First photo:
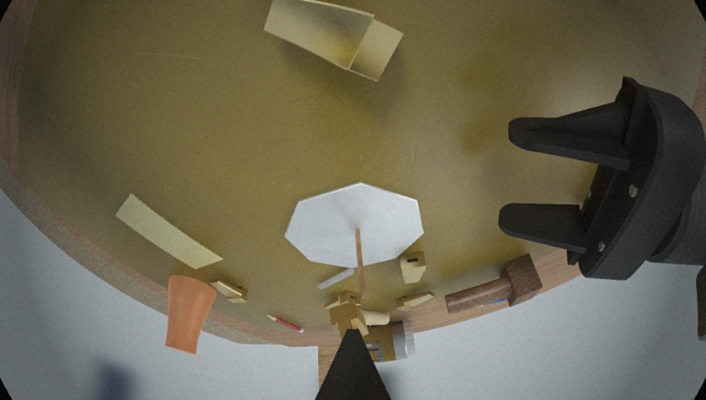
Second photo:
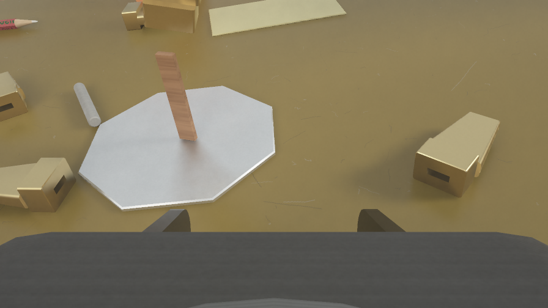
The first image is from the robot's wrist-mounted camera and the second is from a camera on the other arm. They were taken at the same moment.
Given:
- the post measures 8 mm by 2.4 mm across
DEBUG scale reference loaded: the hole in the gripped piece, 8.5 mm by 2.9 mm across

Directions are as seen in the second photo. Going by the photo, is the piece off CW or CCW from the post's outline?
It's off 20° CCW.
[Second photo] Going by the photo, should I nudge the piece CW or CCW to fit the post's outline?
Nudge it 20° CW.
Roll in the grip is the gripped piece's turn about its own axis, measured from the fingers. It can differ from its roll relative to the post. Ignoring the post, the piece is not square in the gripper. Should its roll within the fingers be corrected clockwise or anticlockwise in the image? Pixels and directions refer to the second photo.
Clockwise
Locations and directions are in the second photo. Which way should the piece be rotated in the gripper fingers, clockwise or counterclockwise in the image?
Clockwise
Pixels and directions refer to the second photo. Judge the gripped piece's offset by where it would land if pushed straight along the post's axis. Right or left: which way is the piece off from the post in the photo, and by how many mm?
Right, 6.0 mm
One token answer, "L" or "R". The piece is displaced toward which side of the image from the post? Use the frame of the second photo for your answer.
R
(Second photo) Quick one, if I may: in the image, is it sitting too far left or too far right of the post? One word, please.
right
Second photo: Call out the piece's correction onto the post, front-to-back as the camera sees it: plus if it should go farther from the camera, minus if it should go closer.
-6.5 mm
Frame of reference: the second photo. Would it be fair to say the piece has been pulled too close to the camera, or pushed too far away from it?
pushed
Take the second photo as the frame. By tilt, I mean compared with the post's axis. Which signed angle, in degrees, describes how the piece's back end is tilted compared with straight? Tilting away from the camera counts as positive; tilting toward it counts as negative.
-15°
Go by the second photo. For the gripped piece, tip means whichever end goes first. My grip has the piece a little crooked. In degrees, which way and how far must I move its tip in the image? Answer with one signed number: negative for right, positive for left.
-11°
